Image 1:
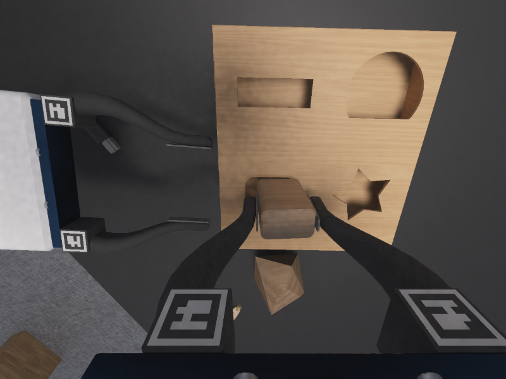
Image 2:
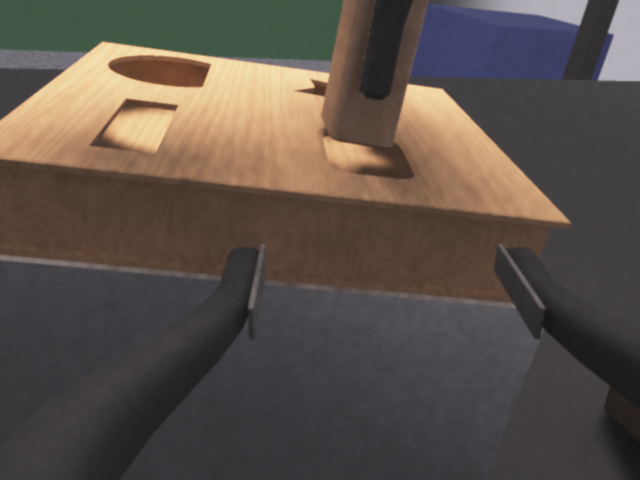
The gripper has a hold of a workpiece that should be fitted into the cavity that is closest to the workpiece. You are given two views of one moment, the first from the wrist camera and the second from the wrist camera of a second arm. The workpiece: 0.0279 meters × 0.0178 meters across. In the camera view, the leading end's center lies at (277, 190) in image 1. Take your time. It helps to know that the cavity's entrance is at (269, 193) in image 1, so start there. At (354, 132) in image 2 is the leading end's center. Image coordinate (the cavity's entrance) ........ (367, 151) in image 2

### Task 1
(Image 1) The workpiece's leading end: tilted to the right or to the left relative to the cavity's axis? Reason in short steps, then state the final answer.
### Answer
Leading end at (277, 190)
30 mm back along its center line: (285, 214)
If it were straight, that would be at (282, 212)
The difference has a component of 2.6 px to the right
At about 1.84 px/mm, that's 2.6 / 1.84 = 1.4 mm
Its rear end leans asin(1.4 / 30) = 3° that way, so its leading end points to the left
Answer: Left
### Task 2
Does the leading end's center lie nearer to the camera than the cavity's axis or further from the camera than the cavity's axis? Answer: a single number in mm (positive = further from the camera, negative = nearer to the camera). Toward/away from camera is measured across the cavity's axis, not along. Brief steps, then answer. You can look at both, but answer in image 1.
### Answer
Image 1: leading end at (277, 190), cavity at (269, 193)
Image 2: leading end at (354, 132), cavity at (367, 151)
Let g be the gap along the axis, d the offset away from image 1's camera, and s the offset to the right in image 1
s ≈ 5.5 mm
In image 1 it looks -1.3 mm out along the axis: 0.4 g + 0.92 d - 0.04 s = -1.3
In image 2 it looks 4.4 mm out along the axis: 0.95 g + 0.12 d + 0.29 s = 4.4
Solving: g = 3.3 mm, d = -2.6 mm
Answer: -2.6
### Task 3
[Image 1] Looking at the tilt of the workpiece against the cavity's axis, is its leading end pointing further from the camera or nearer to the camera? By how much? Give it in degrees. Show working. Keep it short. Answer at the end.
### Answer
If it were straight, the workpiece would be seen about 23° from end-on
It's seen about 27° from end-on
Its rear end leans 27 - 23 = 4° further from the camera, so its leading end points nearer to the camera
Answer: 4 deg nearer
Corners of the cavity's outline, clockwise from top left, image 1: (245, 177), (296, 178), (293, 209), (245, 208)
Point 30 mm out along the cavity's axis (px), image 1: (272, 215)
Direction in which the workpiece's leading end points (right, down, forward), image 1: [-0.06, -0.44, 0.89]
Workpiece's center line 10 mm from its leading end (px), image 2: (362, 98)
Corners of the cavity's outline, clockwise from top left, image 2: (321, 127), (396, 137), (419, 178), (331, 168)
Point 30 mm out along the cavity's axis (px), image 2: (388, 42)
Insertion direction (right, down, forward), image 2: [-0.15, 0.88, 0.46]
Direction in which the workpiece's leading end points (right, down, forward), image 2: [-0.19, 0.90, 0.40]
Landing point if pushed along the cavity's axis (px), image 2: (352, 143)
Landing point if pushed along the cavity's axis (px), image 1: (277, 189)
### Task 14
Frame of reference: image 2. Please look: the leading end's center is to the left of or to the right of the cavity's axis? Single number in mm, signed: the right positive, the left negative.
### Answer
-4.5
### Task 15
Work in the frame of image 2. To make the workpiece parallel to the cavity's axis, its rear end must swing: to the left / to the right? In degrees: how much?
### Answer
2 deg left
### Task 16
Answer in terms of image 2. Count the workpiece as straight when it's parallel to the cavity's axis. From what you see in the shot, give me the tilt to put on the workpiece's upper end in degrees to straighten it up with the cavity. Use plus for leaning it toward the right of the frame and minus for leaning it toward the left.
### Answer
-2°
